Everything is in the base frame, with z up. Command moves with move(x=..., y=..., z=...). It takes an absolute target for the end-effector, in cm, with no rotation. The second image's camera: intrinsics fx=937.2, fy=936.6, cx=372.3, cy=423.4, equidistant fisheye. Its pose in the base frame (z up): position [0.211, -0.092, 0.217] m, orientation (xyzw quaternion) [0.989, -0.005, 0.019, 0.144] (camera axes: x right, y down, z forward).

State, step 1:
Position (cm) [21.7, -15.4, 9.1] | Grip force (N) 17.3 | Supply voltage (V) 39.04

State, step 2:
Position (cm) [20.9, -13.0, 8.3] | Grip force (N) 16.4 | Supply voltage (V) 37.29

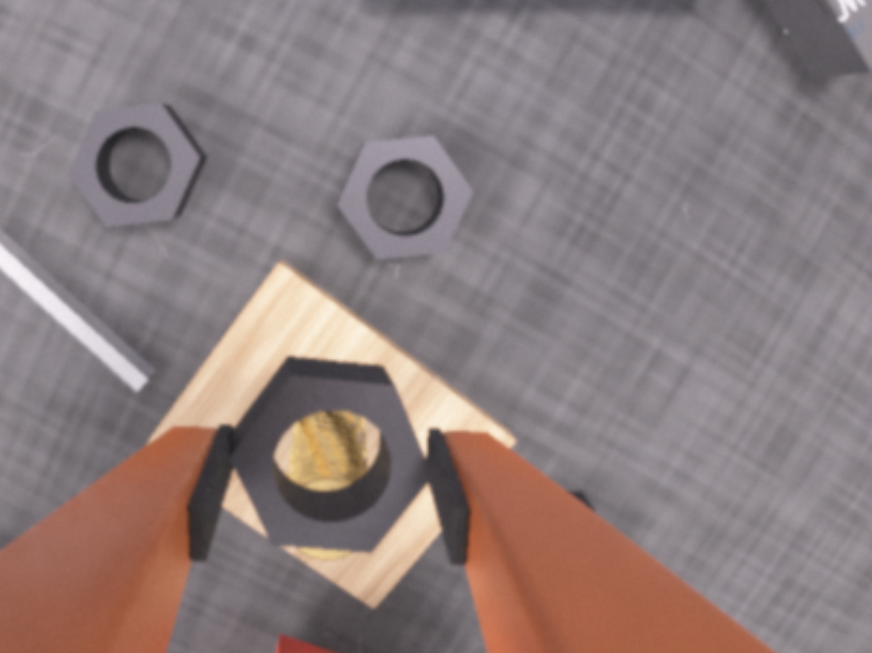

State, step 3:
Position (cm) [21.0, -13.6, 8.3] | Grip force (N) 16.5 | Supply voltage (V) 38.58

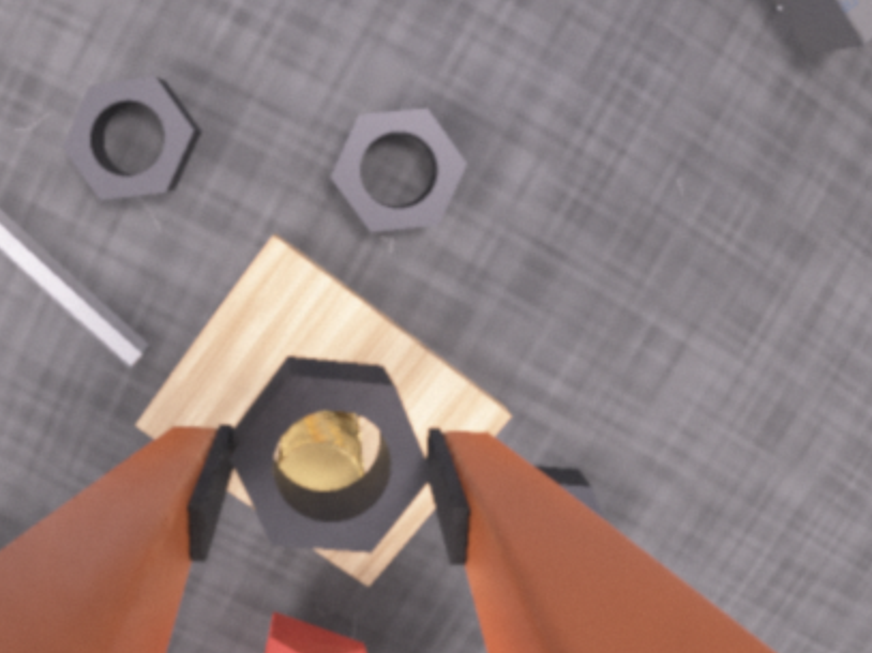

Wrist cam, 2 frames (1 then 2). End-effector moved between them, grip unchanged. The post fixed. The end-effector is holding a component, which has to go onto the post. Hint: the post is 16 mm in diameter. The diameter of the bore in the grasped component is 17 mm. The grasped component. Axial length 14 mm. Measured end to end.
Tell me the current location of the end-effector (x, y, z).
[21.0, -13.6, 8.3]
